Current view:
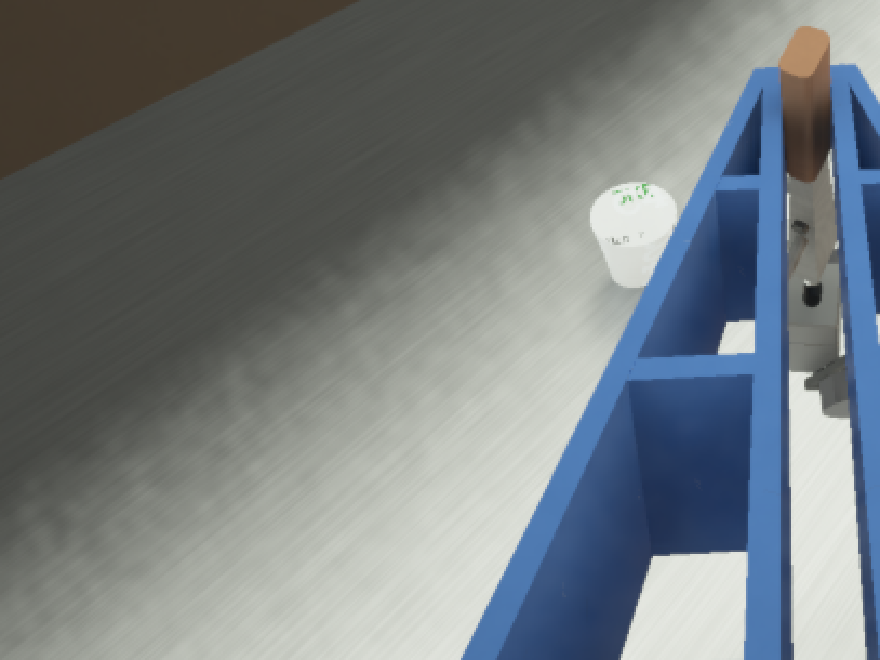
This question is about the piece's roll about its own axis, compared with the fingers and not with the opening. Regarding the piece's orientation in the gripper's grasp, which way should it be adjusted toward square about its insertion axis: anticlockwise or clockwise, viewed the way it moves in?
Anticlockwise
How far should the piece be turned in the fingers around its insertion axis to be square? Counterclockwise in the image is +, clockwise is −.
26°
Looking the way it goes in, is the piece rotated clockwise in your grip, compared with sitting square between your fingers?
Yes
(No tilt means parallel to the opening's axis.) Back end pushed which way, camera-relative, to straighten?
Toward the camera.
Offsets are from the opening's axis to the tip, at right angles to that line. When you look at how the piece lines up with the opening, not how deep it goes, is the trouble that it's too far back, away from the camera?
Yes
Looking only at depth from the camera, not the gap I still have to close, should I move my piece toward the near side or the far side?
Toward the near side.
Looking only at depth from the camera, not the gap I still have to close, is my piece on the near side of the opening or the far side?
It's on the far side.
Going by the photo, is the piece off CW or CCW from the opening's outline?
It's off 19° CW.
